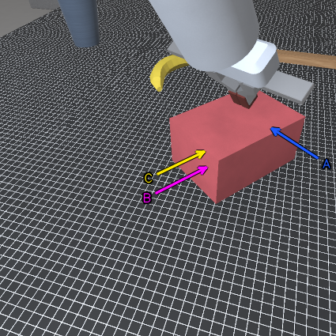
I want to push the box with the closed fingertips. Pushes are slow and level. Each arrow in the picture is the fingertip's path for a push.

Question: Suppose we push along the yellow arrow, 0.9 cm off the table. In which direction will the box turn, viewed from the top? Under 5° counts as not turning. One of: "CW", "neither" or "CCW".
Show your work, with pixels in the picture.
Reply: The push goes from (157, 173) to (203, 151).
In the picture, it goes mostly right.
The center of mass is at (234, 139). Projected to the push's height, it's at (233, 153).
The push's line passes above the center of mass.
Pushing right, above the center of mass, turns it clockwise.
Answer: CW
